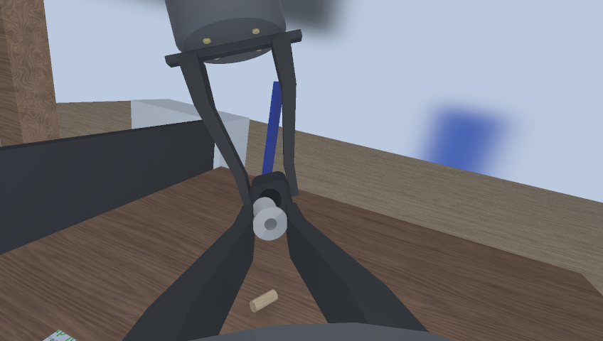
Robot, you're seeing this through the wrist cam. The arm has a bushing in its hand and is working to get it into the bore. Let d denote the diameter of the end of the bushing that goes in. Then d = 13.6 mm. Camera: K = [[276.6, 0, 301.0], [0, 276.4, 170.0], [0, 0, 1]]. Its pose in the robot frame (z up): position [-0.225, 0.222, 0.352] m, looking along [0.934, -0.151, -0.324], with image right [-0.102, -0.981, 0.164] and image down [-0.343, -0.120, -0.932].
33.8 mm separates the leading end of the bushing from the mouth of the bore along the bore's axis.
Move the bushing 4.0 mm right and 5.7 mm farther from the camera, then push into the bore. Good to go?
No. Tilt the bushing's back end 9° left and 4° closer to the camera, pivoting on its tip. Then make that move, and guide it straight in.

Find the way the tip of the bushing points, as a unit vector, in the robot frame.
[0.98, 0.17, -0.11]

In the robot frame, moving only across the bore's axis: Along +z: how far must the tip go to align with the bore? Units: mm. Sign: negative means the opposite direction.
-5.0

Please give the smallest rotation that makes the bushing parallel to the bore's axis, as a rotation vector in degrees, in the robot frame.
[-1, 2, -9]

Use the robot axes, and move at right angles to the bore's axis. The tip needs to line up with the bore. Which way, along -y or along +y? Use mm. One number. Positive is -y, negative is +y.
4.8

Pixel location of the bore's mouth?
(270, 199)

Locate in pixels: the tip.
(264, 208)

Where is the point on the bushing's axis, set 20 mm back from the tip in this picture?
(270, 222)

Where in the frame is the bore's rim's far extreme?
(270, 210)

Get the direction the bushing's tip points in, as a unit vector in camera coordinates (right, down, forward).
[-0.28, -0.26, 0.92]

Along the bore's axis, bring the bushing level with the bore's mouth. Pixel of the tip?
(264, 192)

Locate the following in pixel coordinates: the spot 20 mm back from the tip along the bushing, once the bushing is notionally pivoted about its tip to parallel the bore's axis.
(263, 220)
